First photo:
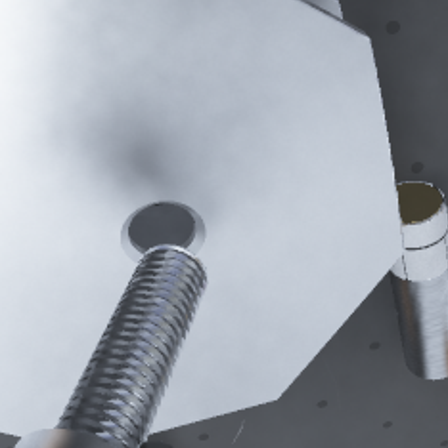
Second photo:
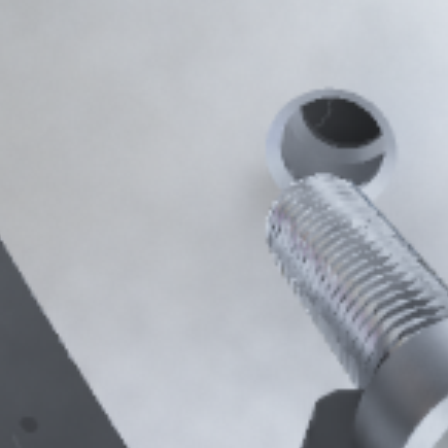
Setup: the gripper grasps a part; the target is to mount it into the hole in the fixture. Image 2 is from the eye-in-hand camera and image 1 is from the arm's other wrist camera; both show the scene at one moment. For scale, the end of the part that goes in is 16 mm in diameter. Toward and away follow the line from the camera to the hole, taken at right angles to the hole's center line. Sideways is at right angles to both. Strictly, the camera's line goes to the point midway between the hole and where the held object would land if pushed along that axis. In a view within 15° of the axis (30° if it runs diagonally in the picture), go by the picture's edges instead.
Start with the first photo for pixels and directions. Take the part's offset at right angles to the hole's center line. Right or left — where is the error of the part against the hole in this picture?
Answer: Right
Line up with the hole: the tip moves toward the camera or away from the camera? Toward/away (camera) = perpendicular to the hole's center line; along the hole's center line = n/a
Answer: away
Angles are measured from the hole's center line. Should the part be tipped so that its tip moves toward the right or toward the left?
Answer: Its tip should move toward the left.
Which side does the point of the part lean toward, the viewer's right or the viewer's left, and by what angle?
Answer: The viewer's right, 21°
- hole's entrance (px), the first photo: [163, 236]
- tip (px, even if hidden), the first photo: [174, 272]
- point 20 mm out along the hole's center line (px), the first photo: [173, 289]
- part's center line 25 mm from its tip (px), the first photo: [140, 347]
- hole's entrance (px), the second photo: [330, 151]
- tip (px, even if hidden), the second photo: [317, 225]
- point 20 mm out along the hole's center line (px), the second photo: [314, 199]
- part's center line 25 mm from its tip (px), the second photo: [369, 293]
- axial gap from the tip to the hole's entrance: 0.019 m
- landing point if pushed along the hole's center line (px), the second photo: [332, 177]
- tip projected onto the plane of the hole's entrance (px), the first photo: [164, 221]
